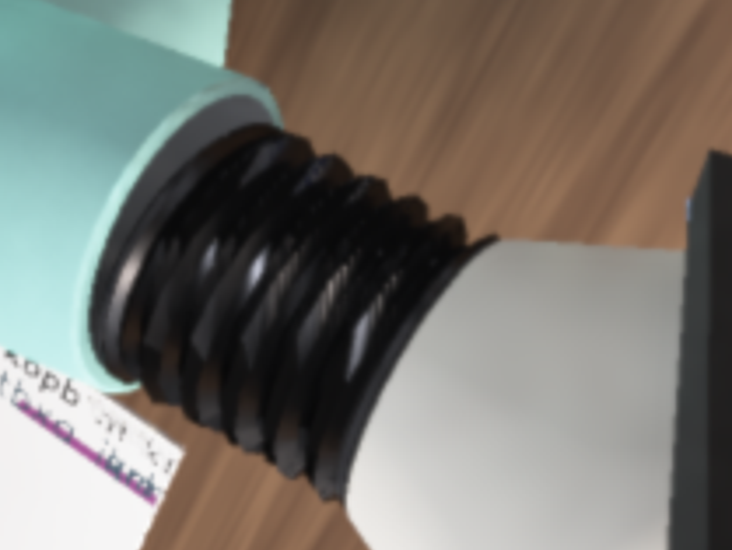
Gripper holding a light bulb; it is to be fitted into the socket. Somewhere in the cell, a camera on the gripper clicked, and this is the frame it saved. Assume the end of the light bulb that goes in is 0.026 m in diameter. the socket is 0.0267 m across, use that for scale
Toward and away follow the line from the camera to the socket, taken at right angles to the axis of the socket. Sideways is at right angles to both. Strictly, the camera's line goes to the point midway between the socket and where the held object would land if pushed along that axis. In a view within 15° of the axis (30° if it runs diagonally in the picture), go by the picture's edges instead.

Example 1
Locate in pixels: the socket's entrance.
(191, 233)

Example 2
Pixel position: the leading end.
(196, 244)

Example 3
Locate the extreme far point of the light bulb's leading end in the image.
(246, 264)

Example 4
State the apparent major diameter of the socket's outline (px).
311 px

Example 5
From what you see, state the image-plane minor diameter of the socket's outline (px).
138 px

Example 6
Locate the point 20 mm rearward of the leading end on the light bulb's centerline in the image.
(381, 346)

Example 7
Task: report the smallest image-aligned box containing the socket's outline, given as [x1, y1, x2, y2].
[87, 94, 278, 377]

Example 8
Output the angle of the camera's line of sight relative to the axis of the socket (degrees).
63 deg

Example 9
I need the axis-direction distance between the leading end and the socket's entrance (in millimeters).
1.4 mm

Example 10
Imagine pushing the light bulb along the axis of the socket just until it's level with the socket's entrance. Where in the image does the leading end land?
(183, 239)
